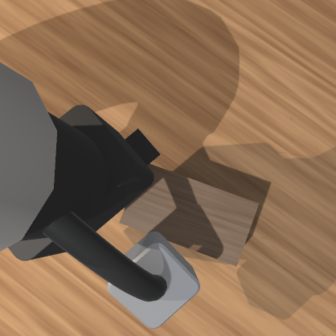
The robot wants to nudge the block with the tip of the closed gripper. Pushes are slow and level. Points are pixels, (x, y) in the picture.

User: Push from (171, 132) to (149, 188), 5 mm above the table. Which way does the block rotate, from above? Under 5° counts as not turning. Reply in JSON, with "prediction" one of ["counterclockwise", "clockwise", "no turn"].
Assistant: {"prediction": "counterclockwise"}

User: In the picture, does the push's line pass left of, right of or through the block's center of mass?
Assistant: Left of it

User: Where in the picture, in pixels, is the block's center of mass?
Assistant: (192, 213)
